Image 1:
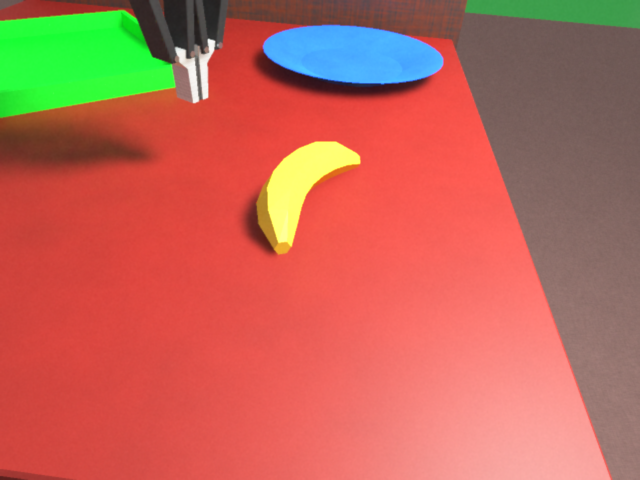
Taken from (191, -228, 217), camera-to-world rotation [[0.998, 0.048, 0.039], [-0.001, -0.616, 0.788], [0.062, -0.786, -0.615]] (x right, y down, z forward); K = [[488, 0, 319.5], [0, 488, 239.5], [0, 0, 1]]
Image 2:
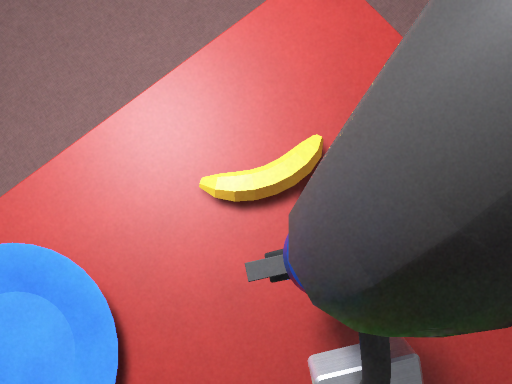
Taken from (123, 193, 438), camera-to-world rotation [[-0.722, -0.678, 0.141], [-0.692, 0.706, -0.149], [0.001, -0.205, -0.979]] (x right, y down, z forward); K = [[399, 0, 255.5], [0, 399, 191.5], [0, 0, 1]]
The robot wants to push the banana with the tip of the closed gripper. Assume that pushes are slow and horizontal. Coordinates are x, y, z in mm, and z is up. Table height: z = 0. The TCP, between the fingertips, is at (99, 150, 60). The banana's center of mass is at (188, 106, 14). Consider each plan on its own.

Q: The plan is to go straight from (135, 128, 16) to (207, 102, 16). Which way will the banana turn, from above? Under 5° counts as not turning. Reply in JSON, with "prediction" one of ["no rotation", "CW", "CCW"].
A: {"prediction": "CW"}

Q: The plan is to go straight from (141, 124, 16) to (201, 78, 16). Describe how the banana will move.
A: It slides, and turns counterclockwise by about 40° (seen from above).

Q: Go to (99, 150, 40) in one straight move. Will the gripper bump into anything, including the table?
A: No
